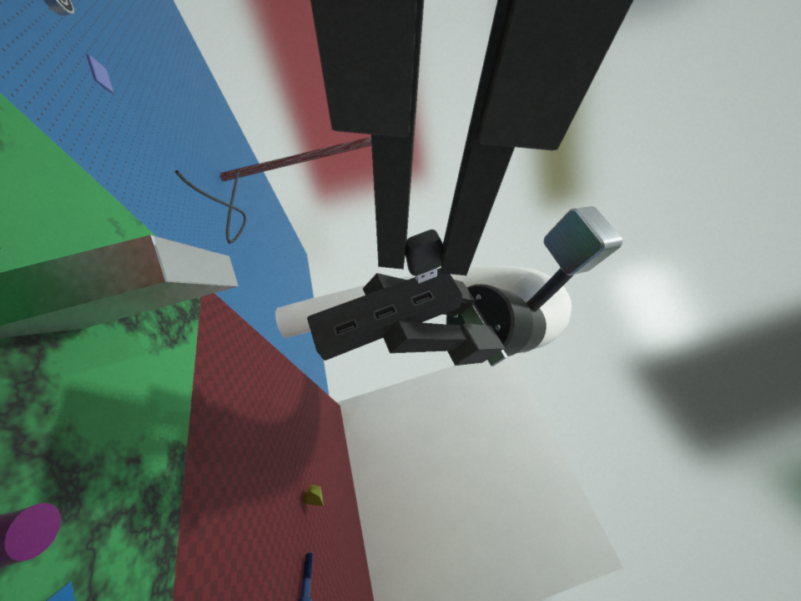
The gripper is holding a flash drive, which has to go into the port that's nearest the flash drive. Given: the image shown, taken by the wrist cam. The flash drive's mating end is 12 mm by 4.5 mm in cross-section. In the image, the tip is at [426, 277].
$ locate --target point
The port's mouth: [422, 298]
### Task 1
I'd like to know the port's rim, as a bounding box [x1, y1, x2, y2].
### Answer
[412, 291, 432, 304]
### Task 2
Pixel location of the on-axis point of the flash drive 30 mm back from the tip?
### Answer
[423, 244]
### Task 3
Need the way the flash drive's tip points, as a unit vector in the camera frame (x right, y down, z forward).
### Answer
[0.12, 0.46, 0.88]
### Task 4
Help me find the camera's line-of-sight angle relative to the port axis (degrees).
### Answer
30°
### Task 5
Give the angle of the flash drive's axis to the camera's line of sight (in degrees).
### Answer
32°
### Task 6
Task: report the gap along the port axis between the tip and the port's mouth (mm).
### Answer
22.2 mm
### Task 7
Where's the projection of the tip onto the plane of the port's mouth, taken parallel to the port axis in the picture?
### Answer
[424, 296]
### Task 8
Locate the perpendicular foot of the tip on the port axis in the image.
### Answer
[423, 278]
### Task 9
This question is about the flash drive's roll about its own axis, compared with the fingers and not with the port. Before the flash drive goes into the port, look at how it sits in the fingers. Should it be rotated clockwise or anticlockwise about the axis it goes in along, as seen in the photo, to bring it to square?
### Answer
It should be rotated clockwise.
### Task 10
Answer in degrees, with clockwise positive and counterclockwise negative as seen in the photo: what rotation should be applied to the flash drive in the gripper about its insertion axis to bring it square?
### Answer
+26°
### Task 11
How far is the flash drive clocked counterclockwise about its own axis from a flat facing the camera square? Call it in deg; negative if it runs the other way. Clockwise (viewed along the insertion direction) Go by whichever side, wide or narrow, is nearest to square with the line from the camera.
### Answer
18
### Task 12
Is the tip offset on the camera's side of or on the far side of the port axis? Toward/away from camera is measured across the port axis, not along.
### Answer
far side
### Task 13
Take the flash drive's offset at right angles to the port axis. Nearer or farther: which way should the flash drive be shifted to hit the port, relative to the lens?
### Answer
Nearer
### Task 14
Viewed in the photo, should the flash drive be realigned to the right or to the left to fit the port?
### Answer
Left
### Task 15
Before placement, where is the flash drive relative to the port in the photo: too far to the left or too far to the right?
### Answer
It's too far to the right.
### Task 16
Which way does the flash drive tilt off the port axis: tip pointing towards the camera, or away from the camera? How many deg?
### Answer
away, 3°
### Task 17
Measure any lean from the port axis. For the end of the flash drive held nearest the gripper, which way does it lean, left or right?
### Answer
left
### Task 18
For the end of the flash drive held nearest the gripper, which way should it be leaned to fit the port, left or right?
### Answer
right
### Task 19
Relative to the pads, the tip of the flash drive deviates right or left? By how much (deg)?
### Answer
right, 9°
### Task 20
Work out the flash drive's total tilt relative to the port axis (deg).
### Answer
6°
